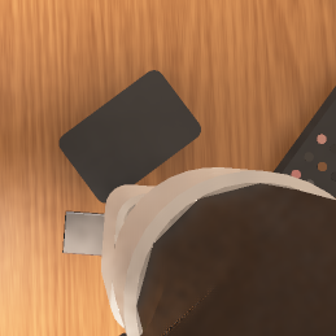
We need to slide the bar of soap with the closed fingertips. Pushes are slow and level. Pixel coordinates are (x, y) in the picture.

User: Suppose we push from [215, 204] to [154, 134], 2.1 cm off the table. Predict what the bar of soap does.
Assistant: It slides, and turns counterclockwise by about 20° (seen from above).
